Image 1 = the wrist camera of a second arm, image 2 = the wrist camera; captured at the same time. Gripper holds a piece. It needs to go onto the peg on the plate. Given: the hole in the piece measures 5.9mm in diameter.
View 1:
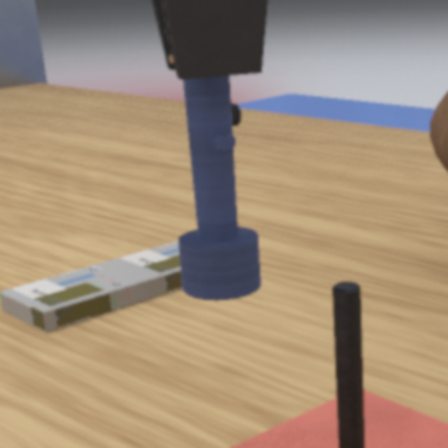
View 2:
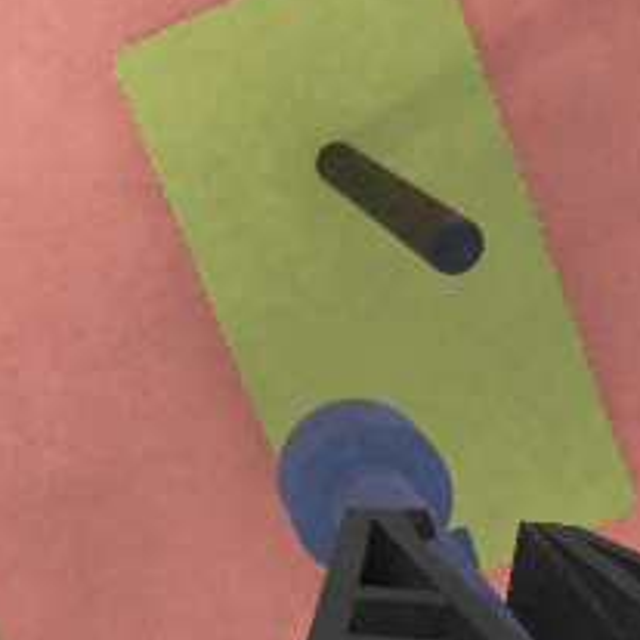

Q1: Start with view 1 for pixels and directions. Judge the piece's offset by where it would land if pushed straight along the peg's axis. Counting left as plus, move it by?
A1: -23.2 mm
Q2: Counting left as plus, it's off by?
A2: 23.2 mm
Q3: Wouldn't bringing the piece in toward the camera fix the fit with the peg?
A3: Yes
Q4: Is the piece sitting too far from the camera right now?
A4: Yes
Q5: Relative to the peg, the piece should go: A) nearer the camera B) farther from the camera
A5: A
